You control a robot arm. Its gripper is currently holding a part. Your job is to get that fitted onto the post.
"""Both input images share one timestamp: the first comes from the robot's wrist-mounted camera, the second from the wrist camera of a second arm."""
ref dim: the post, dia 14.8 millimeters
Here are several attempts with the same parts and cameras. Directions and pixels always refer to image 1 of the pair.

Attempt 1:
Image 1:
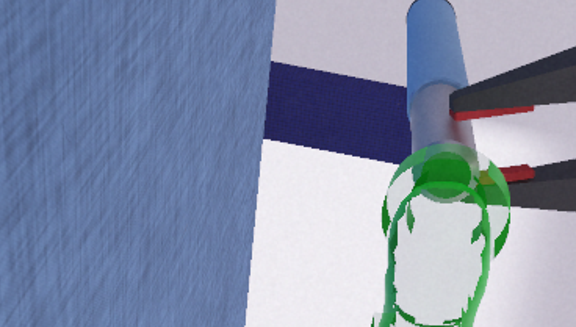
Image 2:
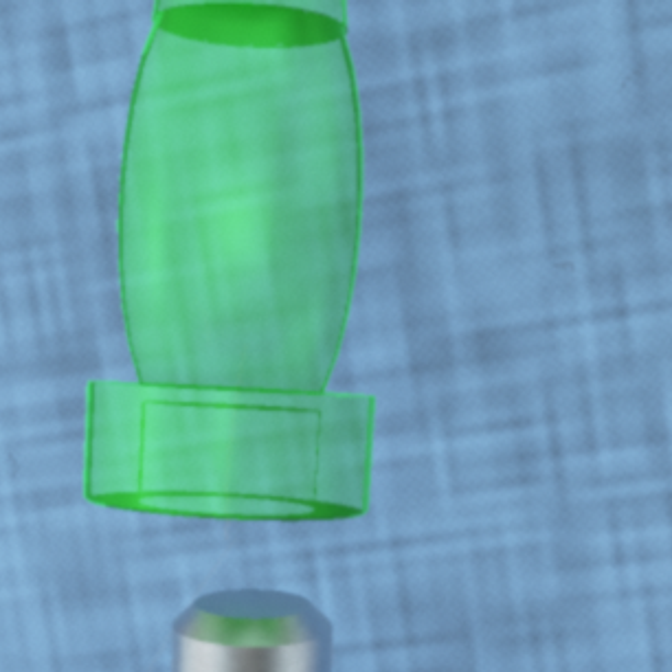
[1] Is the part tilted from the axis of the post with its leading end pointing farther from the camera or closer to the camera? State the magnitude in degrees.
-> farther, 3°
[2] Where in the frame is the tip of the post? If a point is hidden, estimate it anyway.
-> [446, 175]
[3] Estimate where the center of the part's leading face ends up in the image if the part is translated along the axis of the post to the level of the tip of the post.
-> [446, 186]
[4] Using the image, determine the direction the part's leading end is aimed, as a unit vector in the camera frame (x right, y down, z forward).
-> [0.11, -0.38, 0.92]

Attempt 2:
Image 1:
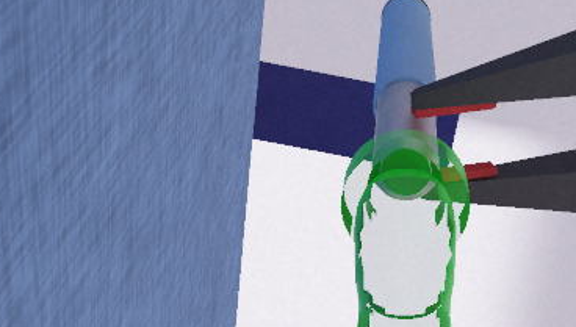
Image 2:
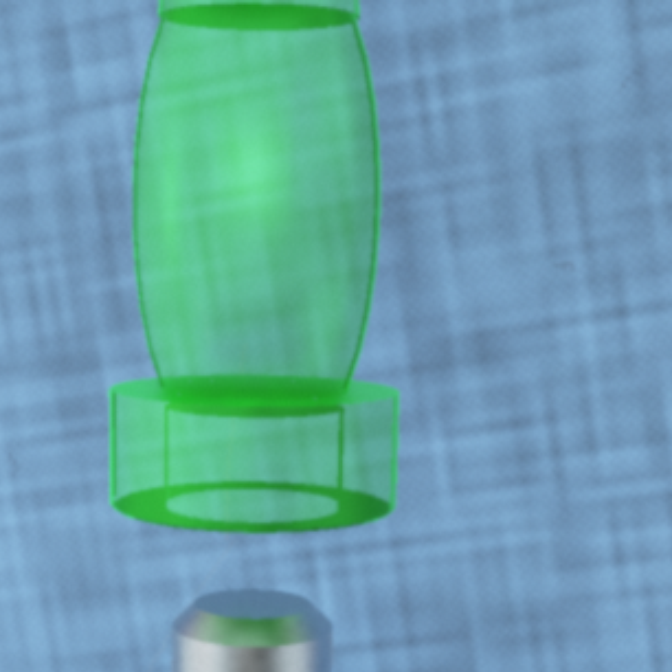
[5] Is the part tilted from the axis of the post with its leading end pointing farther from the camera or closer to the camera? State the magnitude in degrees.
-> 0°
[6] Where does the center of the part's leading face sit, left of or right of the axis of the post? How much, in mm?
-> 0.0 mm
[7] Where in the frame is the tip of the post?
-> [405, 172]
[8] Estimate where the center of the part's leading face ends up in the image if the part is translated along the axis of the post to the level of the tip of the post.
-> [405, 172]
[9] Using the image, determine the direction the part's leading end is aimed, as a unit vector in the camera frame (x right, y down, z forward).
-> [0.02, -0.41, 0.91]
